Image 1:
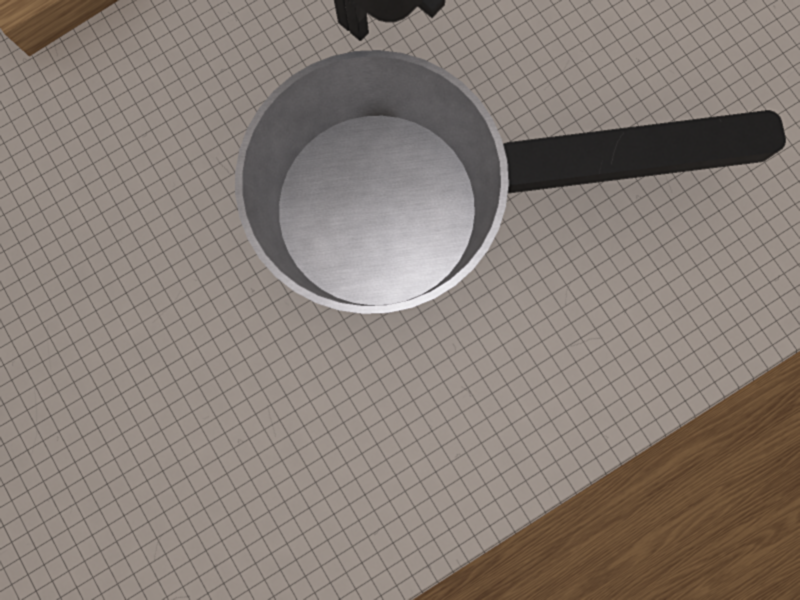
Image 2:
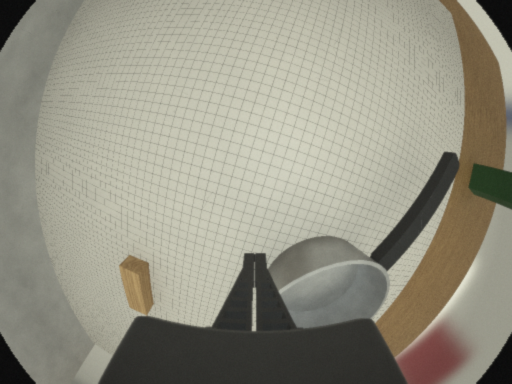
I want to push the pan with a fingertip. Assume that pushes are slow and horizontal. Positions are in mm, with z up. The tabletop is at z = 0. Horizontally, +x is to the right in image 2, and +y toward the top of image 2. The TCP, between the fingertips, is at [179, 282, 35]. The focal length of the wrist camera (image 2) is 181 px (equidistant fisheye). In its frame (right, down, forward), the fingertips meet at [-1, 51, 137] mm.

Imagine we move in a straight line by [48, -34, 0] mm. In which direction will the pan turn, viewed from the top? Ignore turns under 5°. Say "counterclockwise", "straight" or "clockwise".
straight

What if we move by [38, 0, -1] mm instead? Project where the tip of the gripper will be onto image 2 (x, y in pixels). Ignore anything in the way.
[302, 254]
